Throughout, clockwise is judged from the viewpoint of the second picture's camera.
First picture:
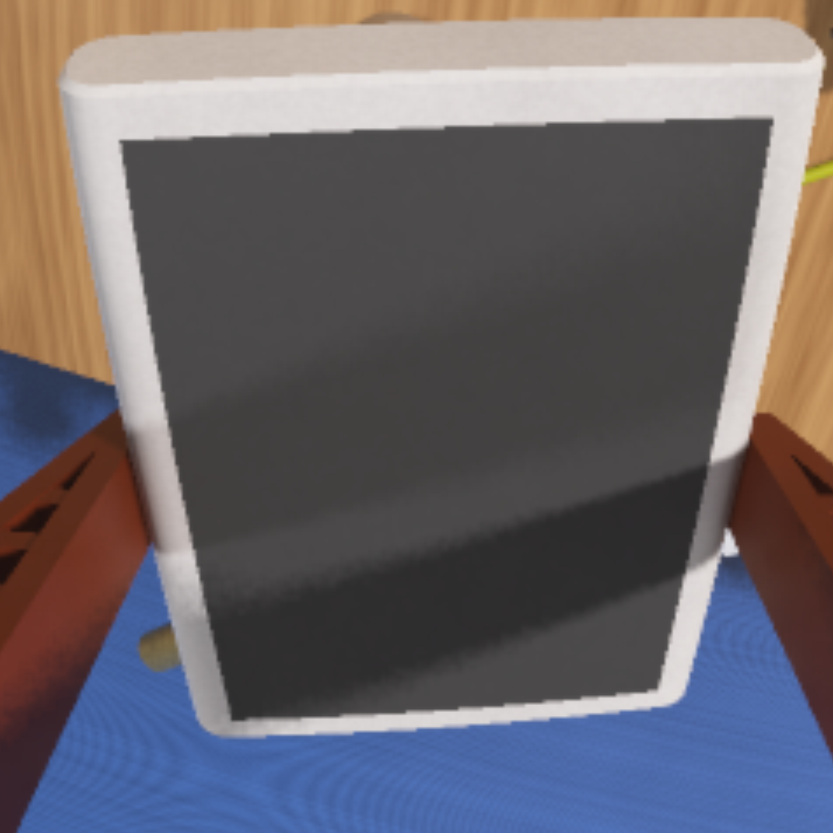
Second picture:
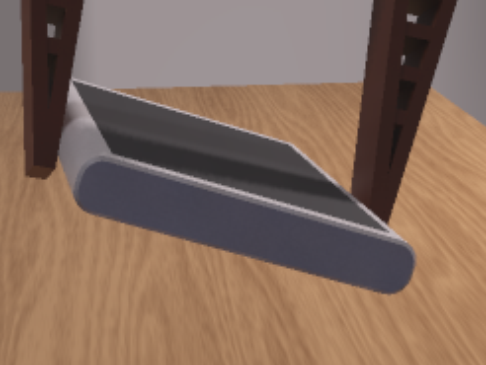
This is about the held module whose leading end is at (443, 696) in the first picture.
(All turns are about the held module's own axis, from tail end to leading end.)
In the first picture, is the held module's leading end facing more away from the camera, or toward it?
Away
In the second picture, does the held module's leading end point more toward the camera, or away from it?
Toward
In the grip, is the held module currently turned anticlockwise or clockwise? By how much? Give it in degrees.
Clockwise, 5°
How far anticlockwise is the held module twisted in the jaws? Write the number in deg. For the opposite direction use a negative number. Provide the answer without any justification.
-5
